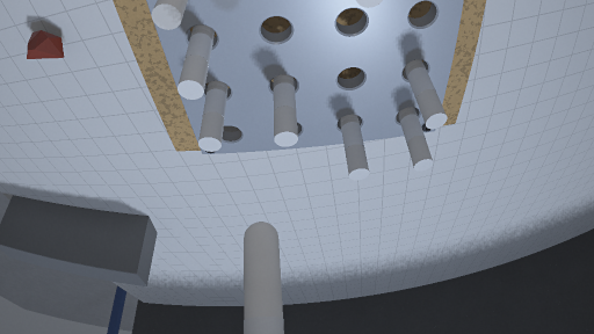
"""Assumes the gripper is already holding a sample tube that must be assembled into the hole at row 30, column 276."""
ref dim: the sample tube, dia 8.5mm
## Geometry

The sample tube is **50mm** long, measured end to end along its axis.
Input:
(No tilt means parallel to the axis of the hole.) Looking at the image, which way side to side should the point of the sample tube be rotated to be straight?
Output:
Right
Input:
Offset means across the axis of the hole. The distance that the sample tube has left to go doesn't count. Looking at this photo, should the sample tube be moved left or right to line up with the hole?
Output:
It should be moved right.
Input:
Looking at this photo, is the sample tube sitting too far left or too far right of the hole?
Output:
It's sitting too far left.
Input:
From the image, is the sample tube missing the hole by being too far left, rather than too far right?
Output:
Yes
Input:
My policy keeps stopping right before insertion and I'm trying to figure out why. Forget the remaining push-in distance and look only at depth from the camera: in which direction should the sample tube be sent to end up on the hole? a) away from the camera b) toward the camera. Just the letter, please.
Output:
b
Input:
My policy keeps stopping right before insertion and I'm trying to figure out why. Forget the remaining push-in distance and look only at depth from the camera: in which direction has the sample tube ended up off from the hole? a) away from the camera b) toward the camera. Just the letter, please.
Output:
a
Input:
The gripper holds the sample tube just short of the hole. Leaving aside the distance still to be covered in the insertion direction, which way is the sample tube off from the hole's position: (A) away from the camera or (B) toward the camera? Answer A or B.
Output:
A
